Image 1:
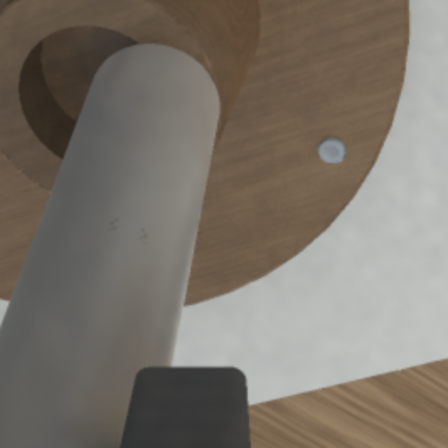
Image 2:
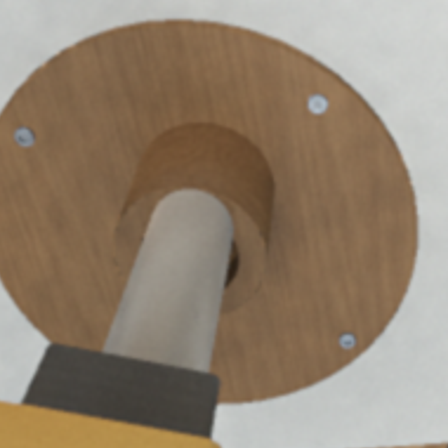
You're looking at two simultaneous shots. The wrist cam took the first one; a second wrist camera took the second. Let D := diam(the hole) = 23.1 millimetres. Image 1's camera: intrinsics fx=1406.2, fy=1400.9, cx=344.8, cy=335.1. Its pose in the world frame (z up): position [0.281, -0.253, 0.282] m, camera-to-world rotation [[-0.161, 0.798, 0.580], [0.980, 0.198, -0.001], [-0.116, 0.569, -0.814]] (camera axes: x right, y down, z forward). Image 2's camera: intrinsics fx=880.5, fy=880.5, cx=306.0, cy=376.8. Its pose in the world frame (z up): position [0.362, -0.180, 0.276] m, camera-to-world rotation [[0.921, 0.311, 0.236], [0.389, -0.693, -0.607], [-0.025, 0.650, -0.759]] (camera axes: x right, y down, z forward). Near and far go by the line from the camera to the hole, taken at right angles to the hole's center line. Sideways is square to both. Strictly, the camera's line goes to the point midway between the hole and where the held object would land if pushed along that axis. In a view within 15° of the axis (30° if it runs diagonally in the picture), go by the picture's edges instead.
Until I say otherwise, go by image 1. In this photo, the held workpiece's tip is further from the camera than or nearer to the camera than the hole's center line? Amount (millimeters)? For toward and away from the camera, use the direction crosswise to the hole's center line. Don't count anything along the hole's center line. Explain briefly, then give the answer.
Image 1: tip at (154,104), hole at (97,101)
Image 2: tip at (192,228), hole at (189,257)
Let g be the gap along the axis, d the offset away from image 1's camera, and s the offset to the right in image 1
s ≈ 7.1 mm
In image 1 it looks -3.9 mm out along the axis: 0.5 g + 0.86 d - 0.03 s = -3.9
In image 2 it looks -0.9 mm across the axis (right is positive): 0.88 d + 0.48 s = -0.9
Solving: g = 1.0 mm, d = -4.9 mm
Answer: nearer, 4.9 mm

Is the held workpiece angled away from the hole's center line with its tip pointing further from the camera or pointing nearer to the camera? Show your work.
Tip at (154,104)
50 mm back along its center line: (101,296)
If it were straight, that would be at (53,298)
The difference has a component of 22.4 px nearer to the camera
At about 7.11 px/mm, that's 22.4 / 7.11 = 3.2 mm
Its back end leans asin(3.2 / 50) = 4° that way, so its tip points further from the camera
Answer: further

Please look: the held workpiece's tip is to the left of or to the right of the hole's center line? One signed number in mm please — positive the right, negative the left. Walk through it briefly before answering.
Tip at (154,104), hole at (97,101)
Gap along the axis ≈ 1.1 mm
Pushed straight in, it lands at (156,101)
Its miss has a component of 50.9 px to the right
Scale that way ≈ 7.2 px/mm
Offset = 50.9 / 7.2 = 7.1 mm
Answer: 7.1

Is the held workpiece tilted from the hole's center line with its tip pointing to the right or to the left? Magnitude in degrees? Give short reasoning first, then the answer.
Tip at (154,104)
50 mm back along its center line: (101,296)
If it were straight, that would be at (53,298)
The difference has a component of 40.2 px to the right
At about 9.08 px/mm, that's 40.2 / 9.08 = 4.4 mm
Its back end leans asin(4.4 / 50) = 5° that way, so its tip points to the left
Answer: left, 5°

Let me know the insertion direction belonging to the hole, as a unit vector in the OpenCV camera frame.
[0.12, -0.57, 0.81]

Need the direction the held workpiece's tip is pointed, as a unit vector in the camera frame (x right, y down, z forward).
[0.01, -0.57, 0.82]

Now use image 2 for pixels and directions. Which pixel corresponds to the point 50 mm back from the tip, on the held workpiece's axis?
(160,348)

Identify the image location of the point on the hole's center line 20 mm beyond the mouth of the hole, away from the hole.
(178,308)

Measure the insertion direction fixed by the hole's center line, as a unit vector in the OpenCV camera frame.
[0.02, -0.65, 0.76]

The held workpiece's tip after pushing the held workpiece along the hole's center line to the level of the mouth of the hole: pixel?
(193,225)
